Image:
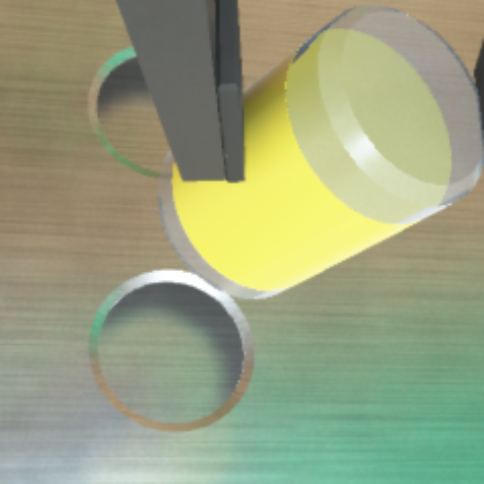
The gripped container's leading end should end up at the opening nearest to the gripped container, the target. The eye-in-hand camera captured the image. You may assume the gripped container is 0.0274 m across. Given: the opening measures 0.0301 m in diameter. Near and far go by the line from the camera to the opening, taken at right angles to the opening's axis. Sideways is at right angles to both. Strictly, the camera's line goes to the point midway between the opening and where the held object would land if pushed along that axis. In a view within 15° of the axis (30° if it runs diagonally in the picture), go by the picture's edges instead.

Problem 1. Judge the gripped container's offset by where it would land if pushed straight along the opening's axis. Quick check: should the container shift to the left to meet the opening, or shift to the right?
It should shift to the right.
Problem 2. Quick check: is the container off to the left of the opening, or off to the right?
It's off to the left.
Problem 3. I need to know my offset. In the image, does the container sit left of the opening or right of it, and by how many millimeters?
Left of it, 3.0 mm
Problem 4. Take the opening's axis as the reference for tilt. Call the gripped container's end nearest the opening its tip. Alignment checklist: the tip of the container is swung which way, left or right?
left
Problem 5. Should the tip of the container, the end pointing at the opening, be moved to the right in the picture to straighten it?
Yes
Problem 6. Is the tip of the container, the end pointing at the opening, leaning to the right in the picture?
No
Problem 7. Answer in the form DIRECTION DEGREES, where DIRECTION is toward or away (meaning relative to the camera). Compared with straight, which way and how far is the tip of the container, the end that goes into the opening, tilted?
toward 10
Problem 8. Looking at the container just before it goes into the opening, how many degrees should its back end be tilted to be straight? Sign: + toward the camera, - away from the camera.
+10°
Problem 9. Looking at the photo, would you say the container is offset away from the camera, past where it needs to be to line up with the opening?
Yes
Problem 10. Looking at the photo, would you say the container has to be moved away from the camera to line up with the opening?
No
